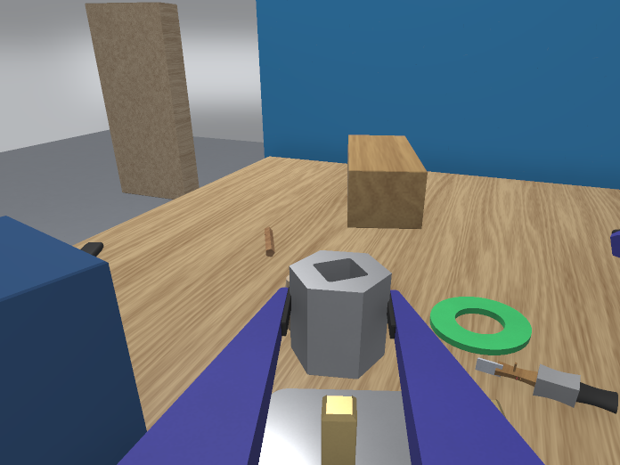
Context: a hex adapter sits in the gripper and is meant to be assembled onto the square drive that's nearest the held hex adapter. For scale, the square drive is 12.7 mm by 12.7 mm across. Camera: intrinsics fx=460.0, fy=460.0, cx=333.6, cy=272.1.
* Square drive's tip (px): (339, 404)
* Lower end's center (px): (337, 351)
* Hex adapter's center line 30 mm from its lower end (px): (340, 269)
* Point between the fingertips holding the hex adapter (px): (339, 293)
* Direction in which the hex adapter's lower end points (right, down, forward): [-0.03, 0.90, 0.44]
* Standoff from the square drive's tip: 25.2 mm
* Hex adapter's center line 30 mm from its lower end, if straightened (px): (338, 269)
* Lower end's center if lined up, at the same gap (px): (340, 347)
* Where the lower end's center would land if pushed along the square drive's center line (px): (336, 409)
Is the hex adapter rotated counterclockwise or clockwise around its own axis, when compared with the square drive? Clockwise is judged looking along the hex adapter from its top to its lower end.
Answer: Counterclockwise
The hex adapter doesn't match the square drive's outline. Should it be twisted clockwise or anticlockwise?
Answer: clockwise
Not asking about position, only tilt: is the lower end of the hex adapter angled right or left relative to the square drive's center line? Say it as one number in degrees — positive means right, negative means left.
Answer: -1
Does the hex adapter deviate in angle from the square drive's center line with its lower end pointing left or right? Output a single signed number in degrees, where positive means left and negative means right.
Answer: +1
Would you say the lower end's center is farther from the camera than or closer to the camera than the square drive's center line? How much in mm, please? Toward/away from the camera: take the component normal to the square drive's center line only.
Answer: Closer, 2.4 mm
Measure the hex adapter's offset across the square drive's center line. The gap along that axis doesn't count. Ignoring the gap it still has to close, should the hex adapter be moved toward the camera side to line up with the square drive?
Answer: No
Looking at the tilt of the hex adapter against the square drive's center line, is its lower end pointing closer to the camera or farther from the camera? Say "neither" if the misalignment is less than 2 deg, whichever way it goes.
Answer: neither
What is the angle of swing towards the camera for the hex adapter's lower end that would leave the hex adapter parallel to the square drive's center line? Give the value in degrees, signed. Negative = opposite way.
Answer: 0
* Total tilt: 1 deg
